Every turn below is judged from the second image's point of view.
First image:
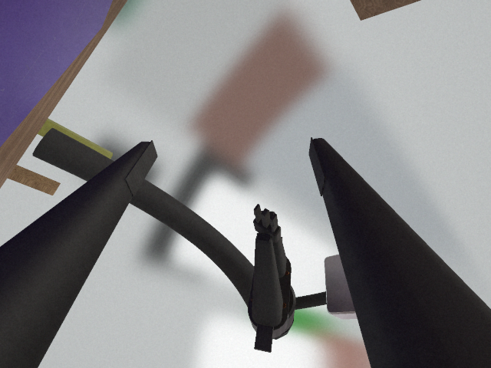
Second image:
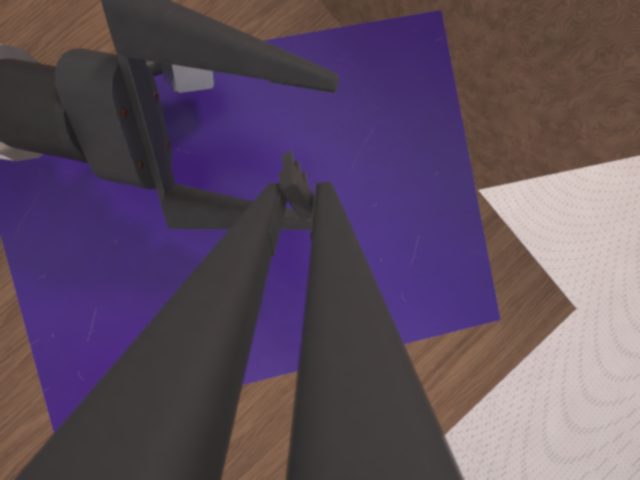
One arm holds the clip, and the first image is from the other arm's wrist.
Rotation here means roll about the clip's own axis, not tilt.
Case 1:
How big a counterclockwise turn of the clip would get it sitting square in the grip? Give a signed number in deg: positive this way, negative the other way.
-26
